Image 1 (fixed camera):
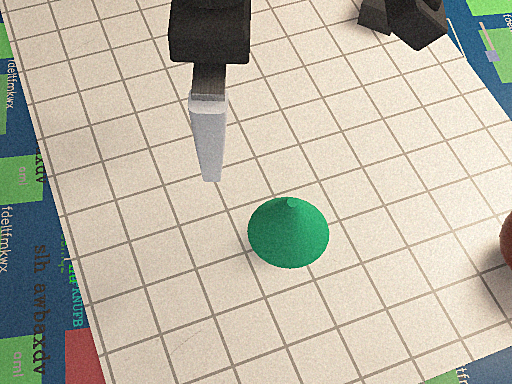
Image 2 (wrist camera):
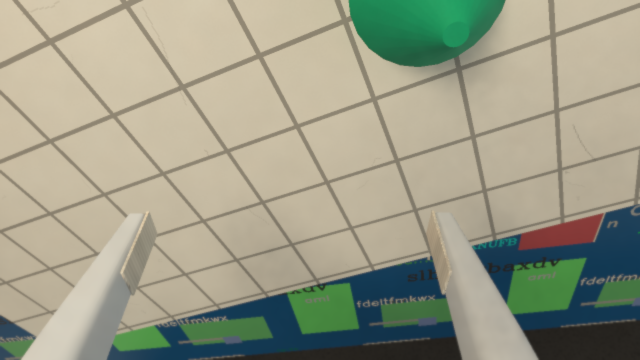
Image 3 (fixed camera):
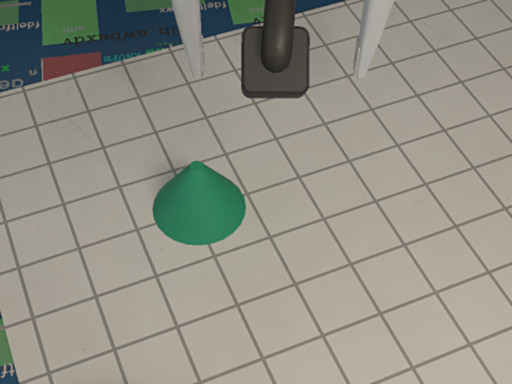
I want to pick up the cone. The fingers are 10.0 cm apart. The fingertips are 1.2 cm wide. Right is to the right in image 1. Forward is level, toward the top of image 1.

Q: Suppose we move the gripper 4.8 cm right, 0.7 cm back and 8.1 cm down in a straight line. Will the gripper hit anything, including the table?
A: Yes.
